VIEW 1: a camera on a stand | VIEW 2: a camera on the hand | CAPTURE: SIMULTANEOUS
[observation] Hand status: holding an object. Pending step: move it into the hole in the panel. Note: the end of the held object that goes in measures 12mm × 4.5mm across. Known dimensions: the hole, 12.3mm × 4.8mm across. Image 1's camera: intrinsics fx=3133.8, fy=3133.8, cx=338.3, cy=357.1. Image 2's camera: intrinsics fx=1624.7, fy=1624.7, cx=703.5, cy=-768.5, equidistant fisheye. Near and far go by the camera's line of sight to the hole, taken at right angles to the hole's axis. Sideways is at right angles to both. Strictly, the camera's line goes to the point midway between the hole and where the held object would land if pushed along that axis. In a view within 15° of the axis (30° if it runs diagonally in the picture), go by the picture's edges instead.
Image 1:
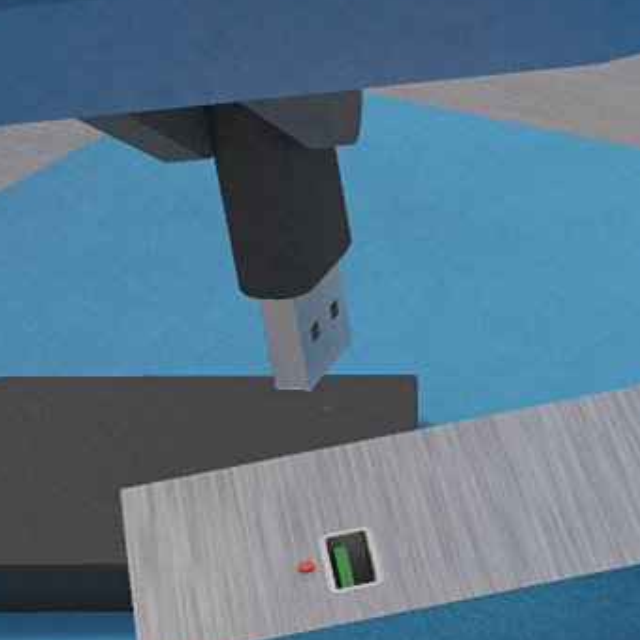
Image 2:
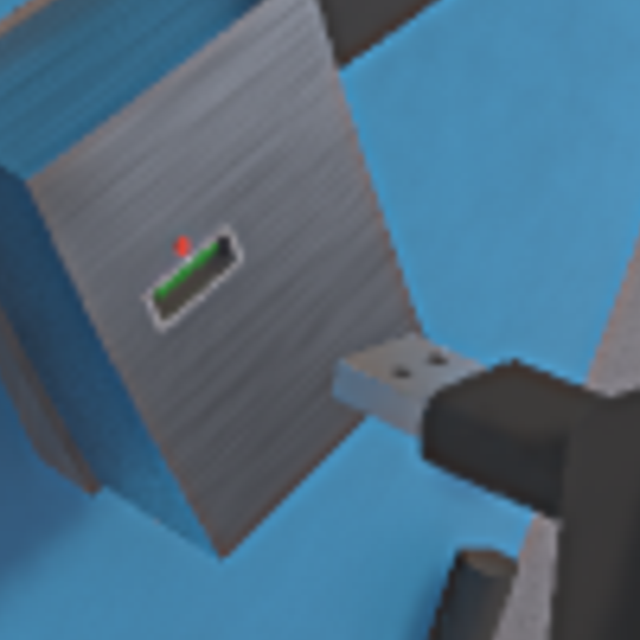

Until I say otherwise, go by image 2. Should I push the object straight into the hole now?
No. Twist the object 30 degrees counterclockwise, as seen from its tail end. Then push it straight in.
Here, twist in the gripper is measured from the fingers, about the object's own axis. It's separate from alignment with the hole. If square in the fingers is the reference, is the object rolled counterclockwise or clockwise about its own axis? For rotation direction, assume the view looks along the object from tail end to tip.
clockwise
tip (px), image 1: [314, 365]
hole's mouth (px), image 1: [350, 559]
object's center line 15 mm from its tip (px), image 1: [292, 243]
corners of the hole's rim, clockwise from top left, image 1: [324, 538], [364, 530], [378, 581], [336, 590]
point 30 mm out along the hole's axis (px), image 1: [307, 327]
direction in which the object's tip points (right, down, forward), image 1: [0.16, 0.89, 0.43]
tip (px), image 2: [372, 364]
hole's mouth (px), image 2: [194, 277]
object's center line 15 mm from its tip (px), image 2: [494, 419]
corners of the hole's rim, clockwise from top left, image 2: [149, 295], [225, 230], [237, 259], [163, 324]
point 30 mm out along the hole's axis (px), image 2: [408, 385]
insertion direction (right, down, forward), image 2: [-0.86, 0.01, 0.50]
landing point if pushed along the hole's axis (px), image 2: [197, 275]
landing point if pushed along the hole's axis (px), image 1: [350, 557]
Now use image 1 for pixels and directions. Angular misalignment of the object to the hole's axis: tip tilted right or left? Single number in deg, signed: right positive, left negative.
0
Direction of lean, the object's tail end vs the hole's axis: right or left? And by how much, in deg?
0 degrees
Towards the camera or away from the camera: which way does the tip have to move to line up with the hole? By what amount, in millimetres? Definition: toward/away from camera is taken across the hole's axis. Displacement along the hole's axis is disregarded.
0.4 mm towards
